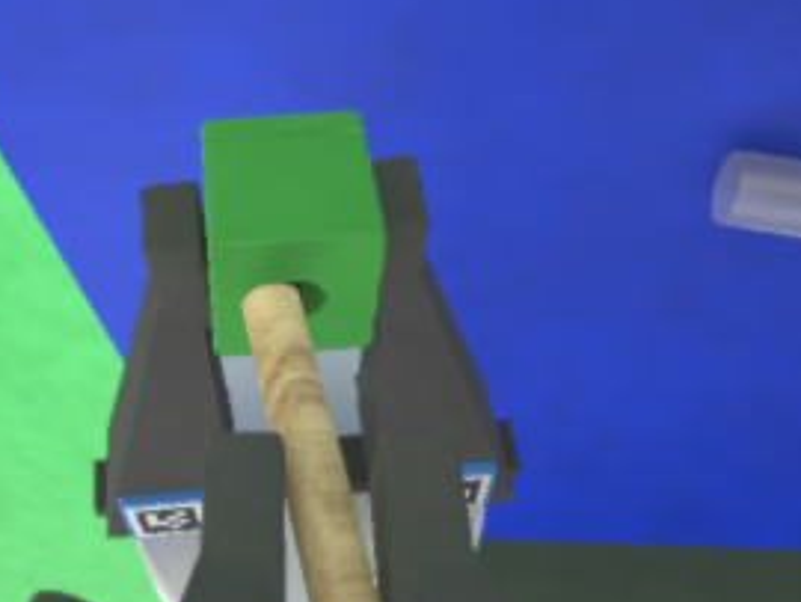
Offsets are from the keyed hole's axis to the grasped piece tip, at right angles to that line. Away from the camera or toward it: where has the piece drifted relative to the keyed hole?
Toward it

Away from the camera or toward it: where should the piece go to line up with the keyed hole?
Away from it

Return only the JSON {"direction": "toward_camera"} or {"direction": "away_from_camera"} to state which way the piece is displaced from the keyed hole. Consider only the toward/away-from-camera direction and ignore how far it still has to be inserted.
{"direction": "toward_camera"}

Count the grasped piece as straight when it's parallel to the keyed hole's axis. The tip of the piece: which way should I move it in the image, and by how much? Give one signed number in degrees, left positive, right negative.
-6°

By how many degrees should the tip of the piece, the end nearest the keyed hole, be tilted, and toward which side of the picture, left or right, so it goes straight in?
6° to the right

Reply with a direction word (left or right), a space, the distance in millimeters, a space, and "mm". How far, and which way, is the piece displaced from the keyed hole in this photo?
left 3.2 mm

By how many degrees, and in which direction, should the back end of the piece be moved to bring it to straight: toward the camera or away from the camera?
4°, toward the camera

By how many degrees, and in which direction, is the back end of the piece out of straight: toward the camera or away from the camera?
4°, away from the camera

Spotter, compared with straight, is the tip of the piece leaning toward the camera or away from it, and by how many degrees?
Toward the camera, 4°

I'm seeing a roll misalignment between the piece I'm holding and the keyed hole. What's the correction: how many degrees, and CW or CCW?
25° CCW

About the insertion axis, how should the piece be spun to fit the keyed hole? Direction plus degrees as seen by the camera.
CCW 25°
